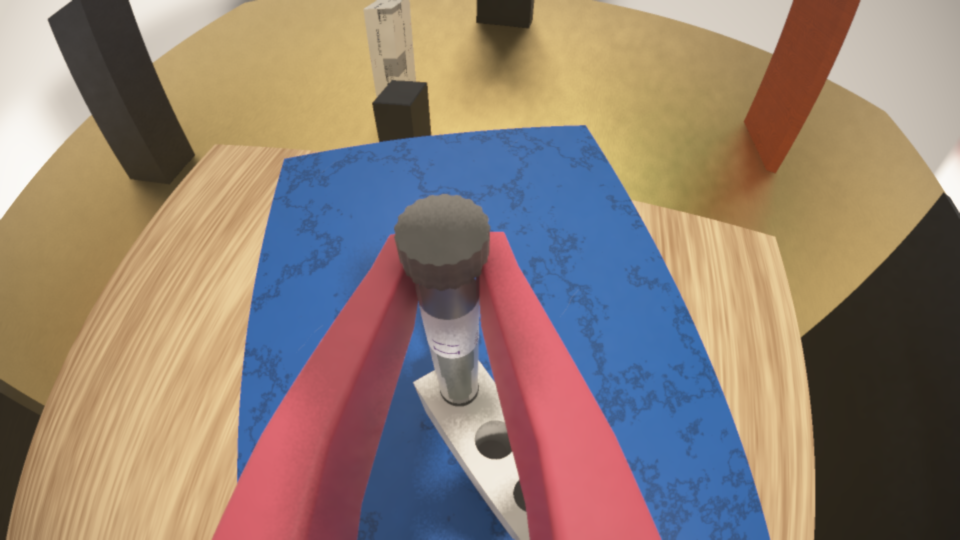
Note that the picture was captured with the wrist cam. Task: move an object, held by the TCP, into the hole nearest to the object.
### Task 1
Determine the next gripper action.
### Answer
It's lined up and straight, so guide it straight in.
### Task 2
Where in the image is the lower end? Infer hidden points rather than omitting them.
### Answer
(458, 385)
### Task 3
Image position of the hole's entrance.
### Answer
(459, 387)
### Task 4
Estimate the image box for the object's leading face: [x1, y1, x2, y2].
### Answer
[441, 369, 476, 401]
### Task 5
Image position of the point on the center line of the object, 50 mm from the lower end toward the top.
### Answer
(454, 346)
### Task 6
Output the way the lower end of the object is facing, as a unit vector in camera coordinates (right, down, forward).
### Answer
[-0.02, 0.59, 0.81]
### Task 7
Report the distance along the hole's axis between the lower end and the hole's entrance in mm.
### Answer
5 mm
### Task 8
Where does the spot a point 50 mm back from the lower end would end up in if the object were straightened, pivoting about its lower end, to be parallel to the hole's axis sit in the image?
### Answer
(454, 346)
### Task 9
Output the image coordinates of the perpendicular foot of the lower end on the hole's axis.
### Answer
(458, 385)
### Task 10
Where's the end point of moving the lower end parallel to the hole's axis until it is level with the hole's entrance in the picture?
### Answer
(459, 388)
